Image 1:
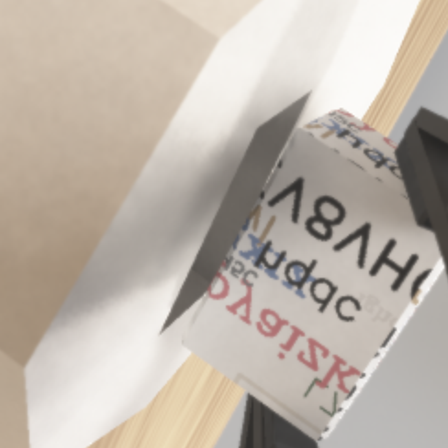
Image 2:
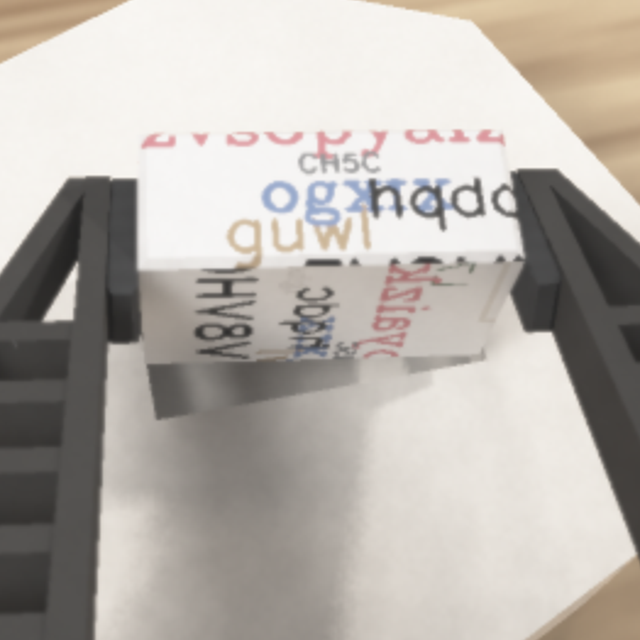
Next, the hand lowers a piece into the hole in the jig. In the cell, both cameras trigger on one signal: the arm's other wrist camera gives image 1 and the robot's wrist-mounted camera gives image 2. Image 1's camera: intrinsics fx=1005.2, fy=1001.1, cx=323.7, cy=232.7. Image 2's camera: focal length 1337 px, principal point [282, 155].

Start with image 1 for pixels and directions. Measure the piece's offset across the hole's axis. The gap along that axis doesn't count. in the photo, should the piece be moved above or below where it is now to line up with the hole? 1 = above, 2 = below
2
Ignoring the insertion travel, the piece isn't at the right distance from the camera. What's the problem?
It's too far from the camera.
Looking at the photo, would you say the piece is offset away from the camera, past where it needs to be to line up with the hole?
Yes
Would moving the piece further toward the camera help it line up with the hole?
Yes
